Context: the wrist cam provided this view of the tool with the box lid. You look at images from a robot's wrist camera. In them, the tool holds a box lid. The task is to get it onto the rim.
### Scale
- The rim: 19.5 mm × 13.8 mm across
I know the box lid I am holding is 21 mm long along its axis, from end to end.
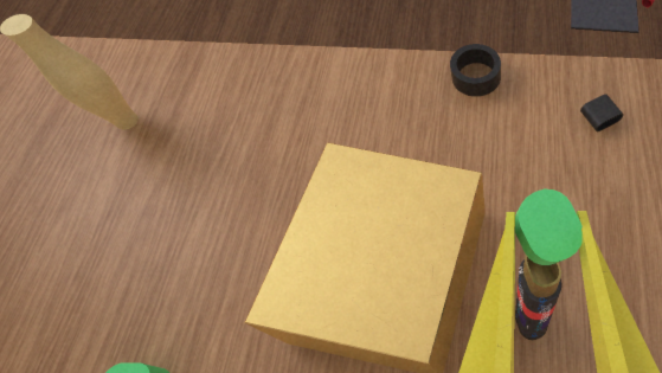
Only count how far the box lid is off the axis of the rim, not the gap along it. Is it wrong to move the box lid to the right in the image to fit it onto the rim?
No

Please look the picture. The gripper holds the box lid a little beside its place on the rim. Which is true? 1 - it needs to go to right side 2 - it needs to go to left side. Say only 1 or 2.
1

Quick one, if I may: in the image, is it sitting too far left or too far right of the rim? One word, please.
left

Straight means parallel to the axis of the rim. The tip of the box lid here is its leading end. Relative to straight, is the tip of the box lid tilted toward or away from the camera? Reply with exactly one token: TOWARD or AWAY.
AWAY

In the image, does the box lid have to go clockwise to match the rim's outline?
Yes.

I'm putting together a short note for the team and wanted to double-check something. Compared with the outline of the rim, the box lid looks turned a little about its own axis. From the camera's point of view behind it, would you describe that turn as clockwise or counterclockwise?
Counterclockwise

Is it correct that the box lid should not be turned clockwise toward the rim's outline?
No

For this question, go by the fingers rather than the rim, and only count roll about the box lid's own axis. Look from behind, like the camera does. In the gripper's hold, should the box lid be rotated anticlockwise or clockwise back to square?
It should be rotated clockwise by 25 degrees.

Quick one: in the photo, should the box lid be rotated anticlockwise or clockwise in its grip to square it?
It should be rotated clockwise in its grip.

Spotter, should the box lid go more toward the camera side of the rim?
Yes

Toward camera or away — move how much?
2.2 mm toward the camera.

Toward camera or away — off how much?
2.2 mm away from the camera.

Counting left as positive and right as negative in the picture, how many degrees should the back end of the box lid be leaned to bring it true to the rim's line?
7°

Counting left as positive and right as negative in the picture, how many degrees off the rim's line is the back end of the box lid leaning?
-7°

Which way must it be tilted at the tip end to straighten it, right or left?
right
